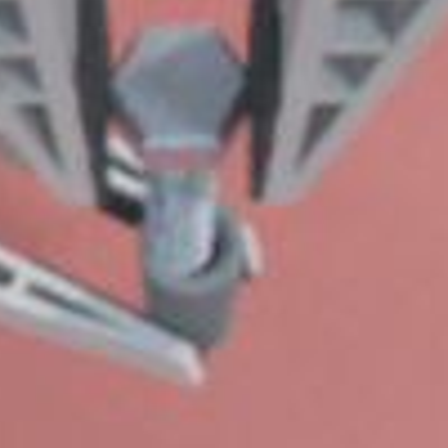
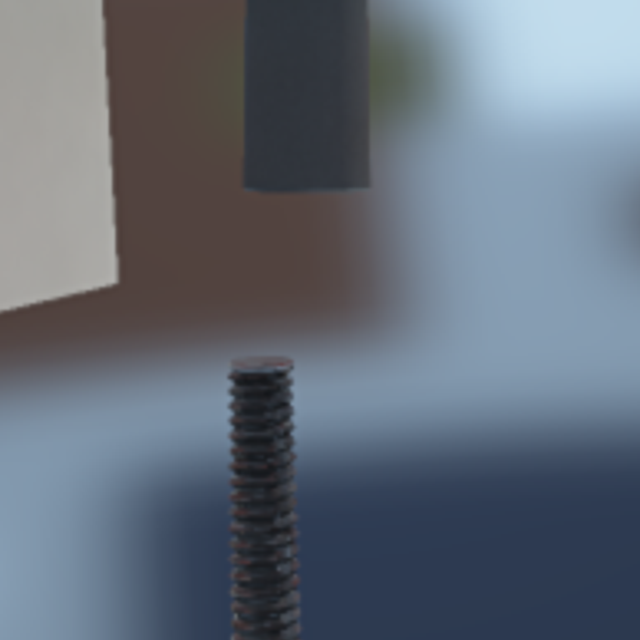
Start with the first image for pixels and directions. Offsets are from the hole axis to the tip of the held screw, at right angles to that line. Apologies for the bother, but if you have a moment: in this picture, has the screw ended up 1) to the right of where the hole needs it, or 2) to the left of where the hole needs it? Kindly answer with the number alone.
2

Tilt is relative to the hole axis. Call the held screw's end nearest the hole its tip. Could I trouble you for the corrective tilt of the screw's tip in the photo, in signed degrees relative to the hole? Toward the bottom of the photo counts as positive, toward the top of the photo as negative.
-2°

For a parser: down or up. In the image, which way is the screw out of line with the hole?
down

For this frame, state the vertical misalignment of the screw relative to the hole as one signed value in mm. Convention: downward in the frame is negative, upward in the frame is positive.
-5 mm

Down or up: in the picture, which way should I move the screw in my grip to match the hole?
up
